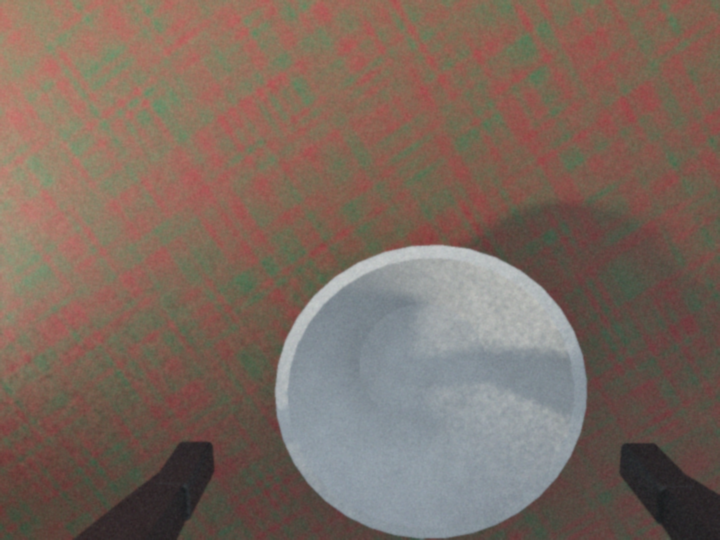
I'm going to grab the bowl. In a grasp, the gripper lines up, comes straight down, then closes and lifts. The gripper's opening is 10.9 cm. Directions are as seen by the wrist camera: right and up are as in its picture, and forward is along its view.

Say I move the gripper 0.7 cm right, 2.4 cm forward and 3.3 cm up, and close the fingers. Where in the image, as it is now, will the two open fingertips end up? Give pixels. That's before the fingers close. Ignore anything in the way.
(255, 326) and (607, 325)

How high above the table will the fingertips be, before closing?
1.5 cm

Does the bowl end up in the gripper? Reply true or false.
true
